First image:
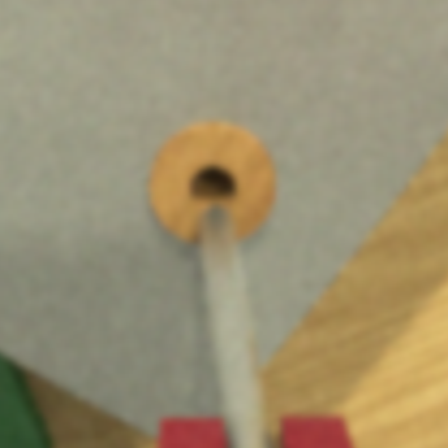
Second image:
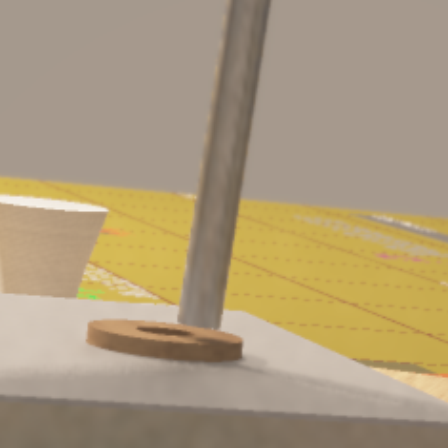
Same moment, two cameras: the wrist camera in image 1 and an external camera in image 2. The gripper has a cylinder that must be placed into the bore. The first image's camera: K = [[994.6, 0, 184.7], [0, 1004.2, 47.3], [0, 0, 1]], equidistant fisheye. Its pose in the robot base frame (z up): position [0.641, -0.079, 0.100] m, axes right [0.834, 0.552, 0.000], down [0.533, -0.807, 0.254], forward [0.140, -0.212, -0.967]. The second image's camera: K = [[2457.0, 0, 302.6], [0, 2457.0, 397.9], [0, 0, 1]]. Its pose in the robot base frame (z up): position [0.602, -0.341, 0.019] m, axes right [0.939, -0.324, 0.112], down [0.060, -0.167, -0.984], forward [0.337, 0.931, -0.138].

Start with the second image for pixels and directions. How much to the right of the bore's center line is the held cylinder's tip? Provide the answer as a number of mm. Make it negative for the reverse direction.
3
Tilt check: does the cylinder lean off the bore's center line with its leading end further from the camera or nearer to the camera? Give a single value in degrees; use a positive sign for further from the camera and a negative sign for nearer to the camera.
-1
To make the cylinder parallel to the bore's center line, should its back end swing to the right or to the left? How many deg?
Left, 3°
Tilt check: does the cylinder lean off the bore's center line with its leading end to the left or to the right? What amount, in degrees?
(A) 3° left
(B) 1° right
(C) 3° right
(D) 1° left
A
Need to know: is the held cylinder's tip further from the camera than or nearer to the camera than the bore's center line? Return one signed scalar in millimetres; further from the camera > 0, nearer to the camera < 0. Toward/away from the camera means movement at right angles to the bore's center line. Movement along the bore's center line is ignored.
-2
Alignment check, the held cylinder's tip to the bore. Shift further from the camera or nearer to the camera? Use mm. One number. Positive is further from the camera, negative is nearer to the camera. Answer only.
2
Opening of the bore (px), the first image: [213, 188]
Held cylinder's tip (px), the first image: [215, 221]
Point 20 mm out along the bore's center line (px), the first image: [218, 266]
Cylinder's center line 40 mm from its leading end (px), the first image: [245, 434]
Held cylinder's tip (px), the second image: [198, 325]
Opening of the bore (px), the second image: [165, 331]
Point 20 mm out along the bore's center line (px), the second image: [187, 123]
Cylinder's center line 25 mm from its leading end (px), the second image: [238, 64]
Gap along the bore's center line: 1 mm
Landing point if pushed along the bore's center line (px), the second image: [197, 337]
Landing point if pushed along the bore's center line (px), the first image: [215, 217]
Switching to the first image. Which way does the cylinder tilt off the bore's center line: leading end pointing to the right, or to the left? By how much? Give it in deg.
Left, 2°
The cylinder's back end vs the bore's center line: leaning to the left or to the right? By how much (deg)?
Right, 2°
